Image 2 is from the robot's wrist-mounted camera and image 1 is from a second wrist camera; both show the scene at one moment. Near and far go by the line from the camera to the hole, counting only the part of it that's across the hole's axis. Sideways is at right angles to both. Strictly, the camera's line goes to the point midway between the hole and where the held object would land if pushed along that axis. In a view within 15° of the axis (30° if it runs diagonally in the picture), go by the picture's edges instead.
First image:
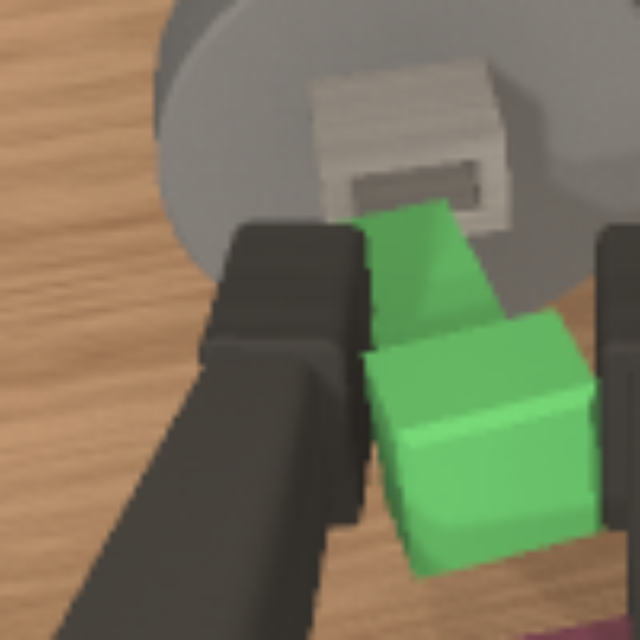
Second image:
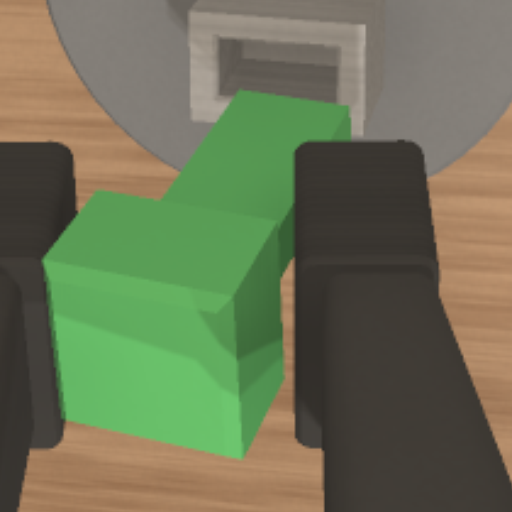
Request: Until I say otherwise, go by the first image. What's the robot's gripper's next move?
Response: Swing the held insert's tail end 7.5° to the left and 6.7° further from the camera, pivoting on its leading end. Move the held insert 3 mm to the right and 2 mm further from the camera. Then guide it straight in.
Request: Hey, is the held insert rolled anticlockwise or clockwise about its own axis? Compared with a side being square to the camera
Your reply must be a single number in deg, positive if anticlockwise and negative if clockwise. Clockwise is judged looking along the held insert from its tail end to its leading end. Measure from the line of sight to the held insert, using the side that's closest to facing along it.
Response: -14.1
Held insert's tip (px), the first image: [389, 234]
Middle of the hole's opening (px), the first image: [416, 196]
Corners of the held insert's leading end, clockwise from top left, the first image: [328, 223], [445, 199], [449, 244], [334, 269]
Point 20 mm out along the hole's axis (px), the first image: [449, 341]
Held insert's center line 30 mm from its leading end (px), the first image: [481, 437]
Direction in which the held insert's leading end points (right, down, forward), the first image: [-0.34, -0.42, 0.84]
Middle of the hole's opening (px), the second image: [276, 73]
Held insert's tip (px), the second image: [295, 121]
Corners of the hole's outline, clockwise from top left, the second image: [216, 39], [336, 49], [336, 108], [217, 97]
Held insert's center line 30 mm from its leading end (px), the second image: [173, 313]
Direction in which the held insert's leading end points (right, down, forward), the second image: [0.33, -0.41, 0.85]
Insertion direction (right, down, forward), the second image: [0.21, -0.31, 0.93]
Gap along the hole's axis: 7 mm
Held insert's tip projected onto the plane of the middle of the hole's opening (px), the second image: [309, 92]
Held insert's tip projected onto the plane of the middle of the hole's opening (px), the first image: [380, 187]
